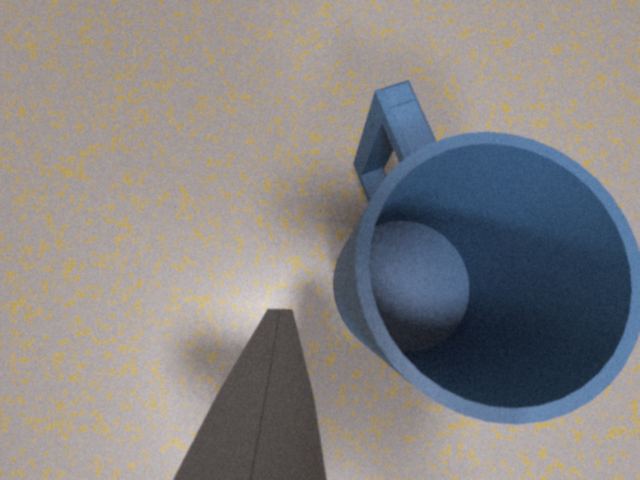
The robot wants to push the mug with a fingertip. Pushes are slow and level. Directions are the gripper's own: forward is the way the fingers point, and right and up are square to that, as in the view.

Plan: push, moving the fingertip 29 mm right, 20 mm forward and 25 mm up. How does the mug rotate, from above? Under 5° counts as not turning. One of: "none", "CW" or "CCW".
CW

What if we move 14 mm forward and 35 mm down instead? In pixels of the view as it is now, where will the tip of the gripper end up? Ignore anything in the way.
(285, 367)

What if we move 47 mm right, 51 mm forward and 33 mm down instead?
(384, 308)

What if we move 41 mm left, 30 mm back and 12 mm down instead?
(116, 436)

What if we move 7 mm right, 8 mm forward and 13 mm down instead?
(303, 339)
